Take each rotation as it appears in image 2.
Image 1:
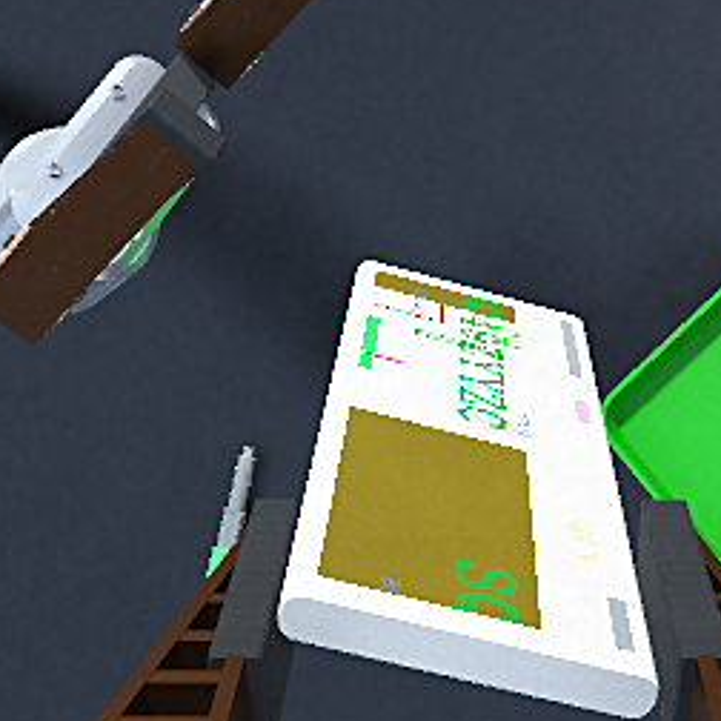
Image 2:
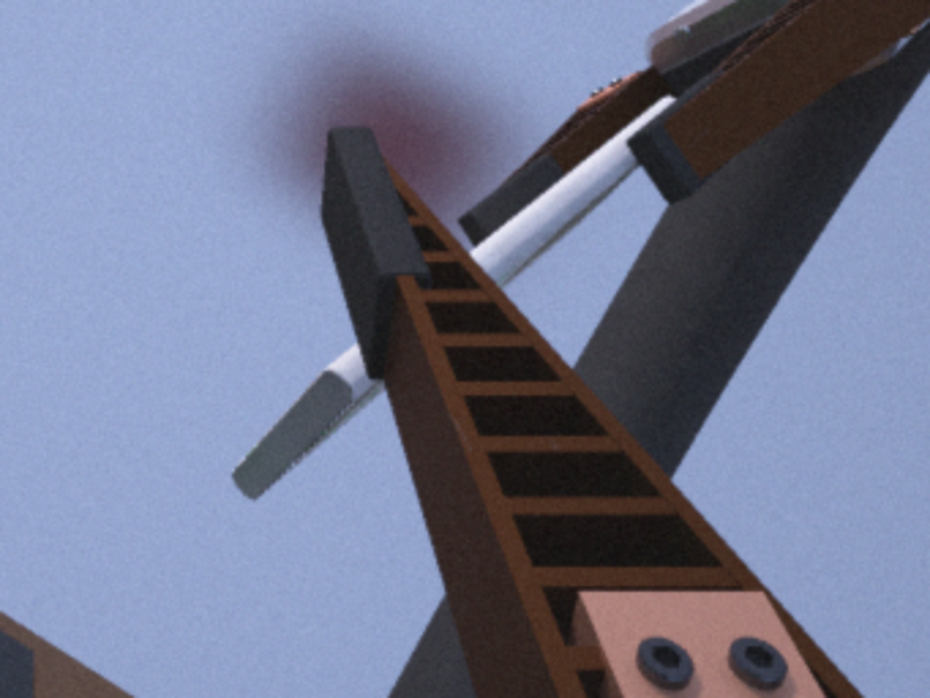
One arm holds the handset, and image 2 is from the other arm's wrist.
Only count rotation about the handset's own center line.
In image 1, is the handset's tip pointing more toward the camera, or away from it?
Away
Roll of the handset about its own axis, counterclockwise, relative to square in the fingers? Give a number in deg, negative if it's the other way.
16
